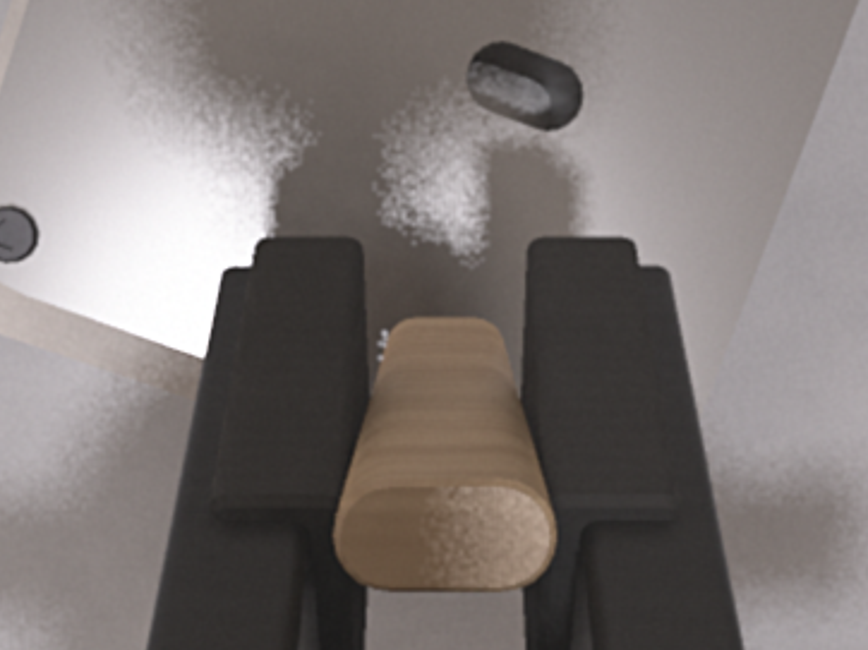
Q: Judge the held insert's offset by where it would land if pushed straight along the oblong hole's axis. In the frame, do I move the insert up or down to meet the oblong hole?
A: up
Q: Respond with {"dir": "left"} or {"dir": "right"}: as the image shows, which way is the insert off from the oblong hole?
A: {"dir": "left"}
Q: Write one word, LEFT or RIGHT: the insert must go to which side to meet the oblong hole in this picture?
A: RIGHT
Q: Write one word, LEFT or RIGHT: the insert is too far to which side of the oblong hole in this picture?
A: LEFT
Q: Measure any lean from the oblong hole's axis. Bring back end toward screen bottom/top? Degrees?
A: Toward screen top, 2.7°
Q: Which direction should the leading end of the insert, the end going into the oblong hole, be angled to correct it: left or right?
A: left
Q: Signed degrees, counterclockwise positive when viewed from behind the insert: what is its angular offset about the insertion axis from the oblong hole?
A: +19.9
